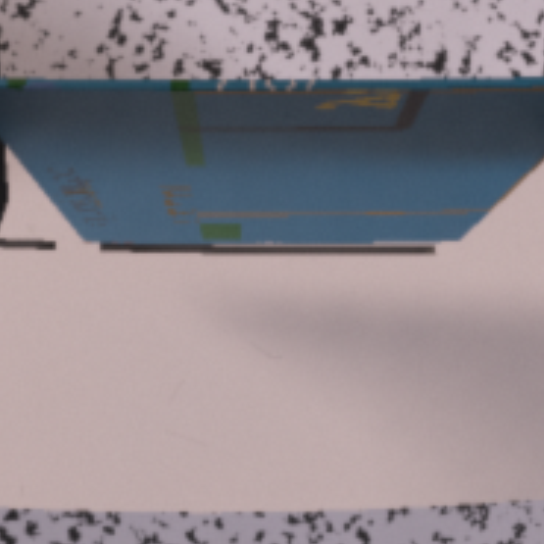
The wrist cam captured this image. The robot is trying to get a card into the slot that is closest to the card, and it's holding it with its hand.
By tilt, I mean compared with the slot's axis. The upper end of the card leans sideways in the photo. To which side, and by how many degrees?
Left, 5.8°

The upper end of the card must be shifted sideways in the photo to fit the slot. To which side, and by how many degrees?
Right, 5.8°

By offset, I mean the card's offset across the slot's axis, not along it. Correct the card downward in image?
No

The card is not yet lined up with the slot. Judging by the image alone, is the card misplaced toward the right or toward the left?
Toward the left
